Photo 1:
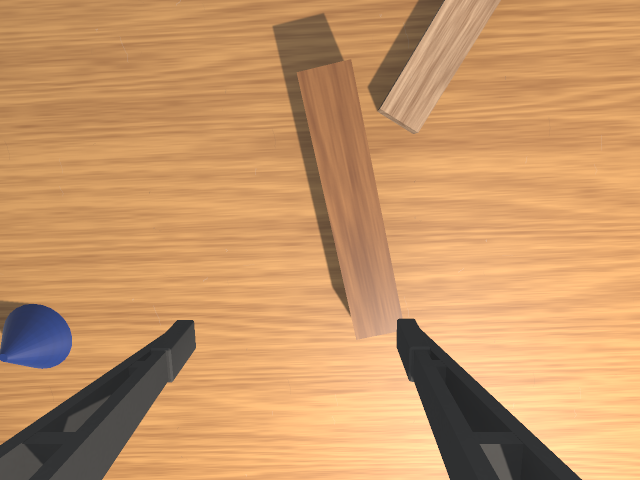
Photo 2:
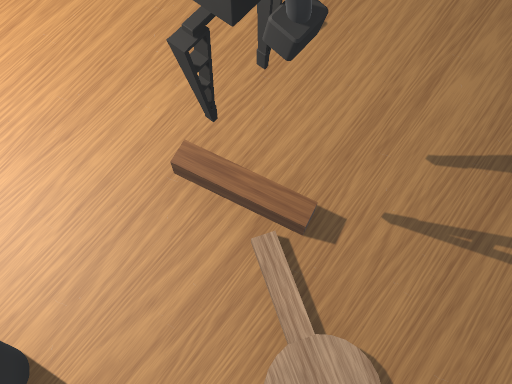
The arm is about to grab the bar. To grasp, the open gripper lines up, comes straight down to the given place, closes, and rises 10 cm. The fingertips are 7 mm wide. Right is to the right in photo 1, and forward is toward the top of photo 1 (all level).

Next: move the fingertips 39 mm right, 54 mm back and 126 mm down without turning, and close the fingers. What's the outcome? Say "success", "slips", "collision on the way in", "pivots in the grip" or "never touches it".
slips
